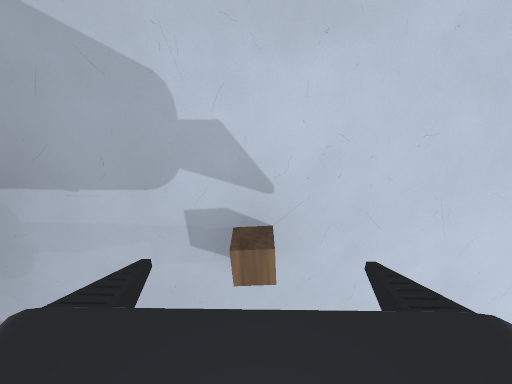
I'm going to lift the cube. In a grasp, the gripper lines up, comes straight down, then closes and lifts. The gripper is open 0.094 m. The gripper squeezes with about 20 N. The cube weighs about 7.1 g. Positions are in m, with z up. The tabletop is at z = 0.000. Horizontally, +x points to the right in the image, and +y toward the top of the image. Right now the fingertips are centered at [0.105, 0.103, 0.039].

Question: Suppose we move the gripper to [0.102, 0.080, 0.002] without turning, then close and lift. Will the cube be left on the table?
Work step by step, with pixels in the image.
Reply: Open fingertips: [175, 255] and [333, 257]
Their height above the table: 0.002 m
Way in: clear.
The fingers overlap it by 0.021 m from their tips.
Width at the pads: 0.022 m
Once gripped, the pads press on it head-on.
Weight: about 7.1 g
Center of mass: [254, 254], 0.008 m horizontally from the middle of where it's gripped
The pads can hold that.
Answer: No.
